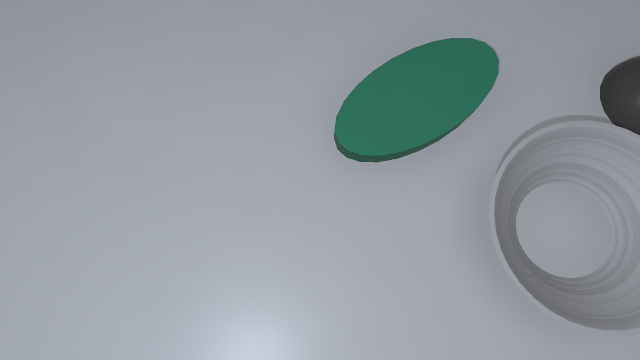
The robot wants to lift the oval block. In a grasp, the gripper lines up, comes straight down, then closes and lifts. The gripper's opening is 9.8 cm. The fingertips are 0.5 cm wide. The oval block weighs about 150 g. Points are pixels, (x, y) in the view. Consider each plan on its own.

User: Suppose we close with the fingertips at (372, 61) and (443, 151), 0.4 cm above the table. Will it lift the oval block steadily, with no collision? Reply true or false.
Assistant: true

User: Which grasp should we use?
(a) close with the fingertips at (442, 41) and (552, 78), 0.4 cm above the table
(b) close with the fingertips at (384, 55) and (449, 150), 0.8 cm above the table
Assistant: (b)

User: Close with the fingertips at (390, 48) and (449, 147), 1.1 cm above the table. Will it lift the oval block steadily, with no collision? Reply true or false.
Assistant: true

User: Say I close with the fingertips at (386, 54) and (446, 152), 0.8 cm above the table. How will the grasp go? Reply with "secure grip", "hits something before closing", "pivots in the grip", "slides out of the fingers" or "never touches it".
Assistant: secure grip

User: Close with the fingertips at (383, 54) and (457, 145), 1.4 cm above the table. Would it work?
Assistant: Yes

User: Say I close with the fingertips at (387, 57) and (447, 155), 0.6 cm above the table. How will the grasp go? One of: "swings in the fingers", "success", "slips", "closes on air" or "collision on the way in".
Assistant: success
